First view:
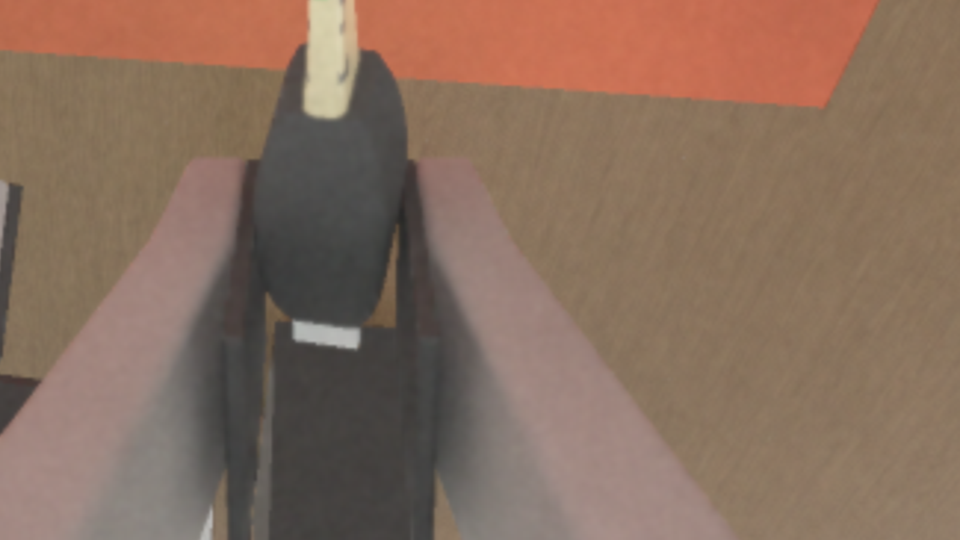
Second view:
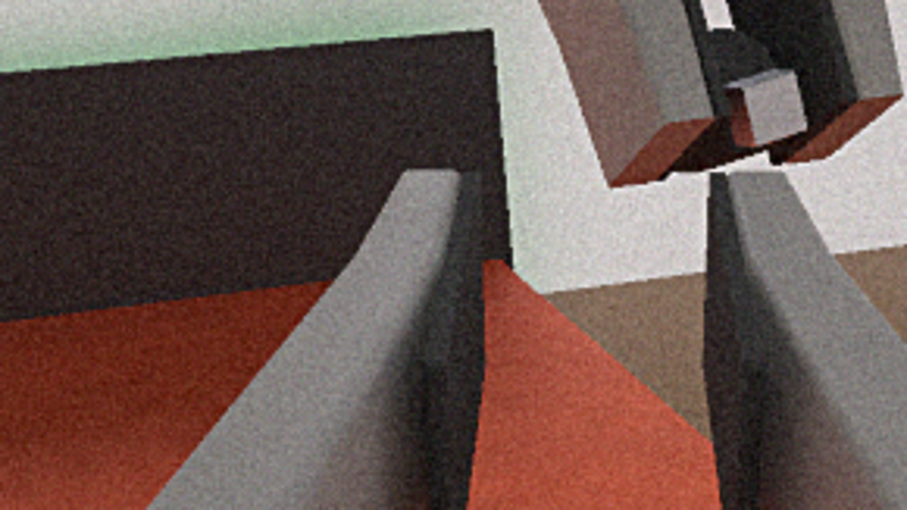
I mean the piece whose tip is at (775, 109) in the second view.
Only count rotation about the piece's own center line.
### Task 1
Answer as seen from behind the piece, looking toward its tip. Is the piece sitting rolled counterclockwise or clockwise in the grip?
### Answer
Clockwise
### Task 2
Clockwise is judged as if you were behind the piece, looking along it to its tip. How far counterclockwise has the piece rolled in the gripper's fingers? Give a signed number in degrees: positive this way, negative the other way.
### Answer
-10
